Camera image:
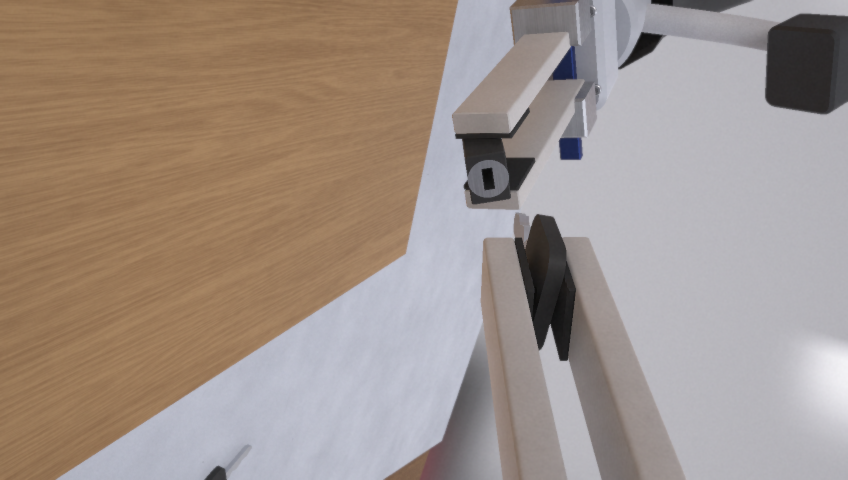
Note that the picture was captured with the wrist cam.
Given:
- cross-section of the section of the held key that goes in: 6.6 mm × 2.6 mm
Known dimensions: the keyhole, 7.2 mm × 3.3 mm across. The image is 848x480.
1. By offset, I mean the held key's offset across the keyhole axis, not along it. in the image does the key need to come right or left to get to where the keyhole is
left
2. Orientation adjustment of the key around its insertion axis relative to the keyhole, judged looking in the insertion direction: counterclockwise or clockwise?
counterclockwise
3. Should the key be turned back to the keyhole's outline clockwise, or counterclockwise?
counterclockwise
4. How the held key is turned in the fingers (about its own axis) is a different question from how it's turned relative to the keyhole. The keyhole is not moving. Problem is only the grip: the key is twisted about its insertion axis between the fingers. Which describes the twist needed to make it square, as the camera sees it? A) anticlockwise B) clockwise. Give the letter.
A
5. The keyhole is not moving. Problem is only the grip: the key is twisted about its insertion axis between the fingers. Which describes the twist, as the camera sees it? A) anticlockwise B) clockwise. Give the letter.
B
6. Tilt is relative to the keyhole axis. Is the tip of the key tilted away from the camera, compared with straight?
Yes
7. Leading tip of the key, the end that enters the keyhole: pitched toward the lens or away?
Away
